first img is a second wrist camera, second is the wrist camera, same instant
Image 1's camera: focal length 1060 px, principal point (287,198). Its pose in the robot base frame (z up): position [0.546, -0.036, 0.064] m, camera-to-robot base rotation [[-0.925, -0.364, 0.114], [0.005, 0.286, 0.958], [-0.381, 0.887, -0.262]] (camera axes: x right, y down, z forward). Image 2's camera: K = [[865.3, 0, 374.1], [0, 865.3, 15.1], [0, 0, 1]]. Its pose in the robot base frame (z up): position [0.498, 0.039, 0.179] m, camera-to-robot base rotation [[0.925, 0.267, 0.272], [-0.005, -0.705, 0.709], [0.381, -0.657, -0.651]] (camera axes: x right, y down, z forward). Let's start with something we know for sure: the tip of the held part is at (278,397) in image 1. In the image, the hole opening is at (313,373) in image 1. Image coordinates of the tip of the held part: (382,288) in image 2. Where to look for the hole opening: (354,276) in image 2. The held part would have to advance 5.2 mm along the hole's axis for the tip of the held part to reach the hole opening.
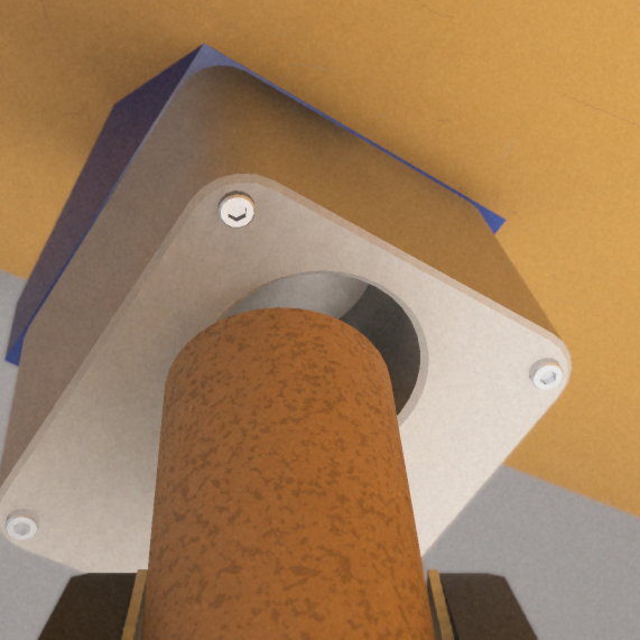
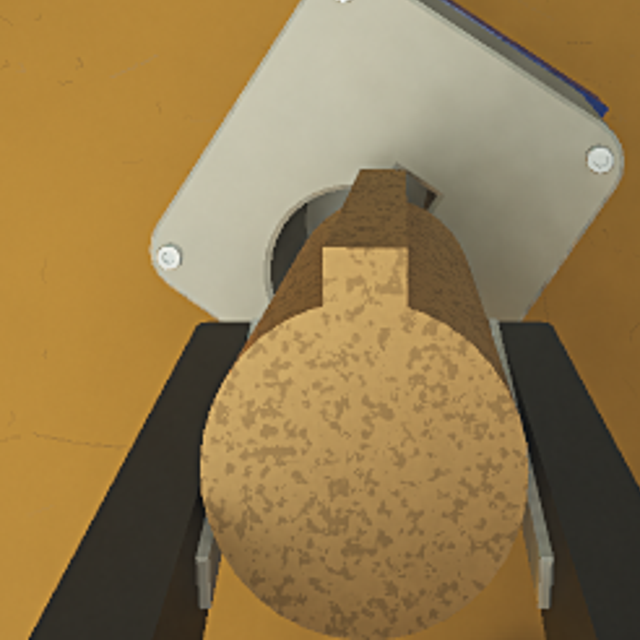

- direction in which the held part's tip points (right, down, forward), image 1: [-0.03, -0.53, 0.85]
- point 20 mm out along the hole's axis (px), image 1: (335,465)

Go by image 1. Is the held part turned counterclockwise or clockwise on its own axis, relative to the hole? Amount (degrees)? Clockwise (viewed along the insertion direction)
33 deg counterclockwise

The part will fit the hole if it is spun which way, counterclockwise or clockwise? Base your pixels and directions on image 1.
clockwise
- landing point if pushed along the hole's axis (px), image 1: (274,375)
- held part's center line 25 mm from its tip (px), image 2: (377,331)
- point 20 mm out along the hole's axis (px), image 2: (336,320)
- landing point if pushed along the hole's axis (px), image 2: (385,278)
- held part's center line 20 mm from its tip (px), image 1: (282,510)

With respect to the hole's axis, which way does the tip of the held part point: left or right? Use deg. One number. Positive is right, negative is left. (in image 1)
+6

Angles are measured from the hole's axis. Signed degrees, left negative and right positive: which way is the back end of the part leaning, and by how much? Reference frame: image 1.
-6°

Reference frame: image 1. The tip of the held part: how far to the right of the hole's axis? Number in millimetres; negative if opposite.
-5.5

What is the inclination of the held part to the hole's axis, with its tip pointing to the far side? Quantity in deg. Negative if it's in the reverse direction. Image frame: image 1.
-6

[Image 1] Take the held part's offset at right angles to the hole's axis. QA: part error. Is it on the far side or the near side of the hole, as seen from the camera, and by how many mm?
Near side, 1.2 mm
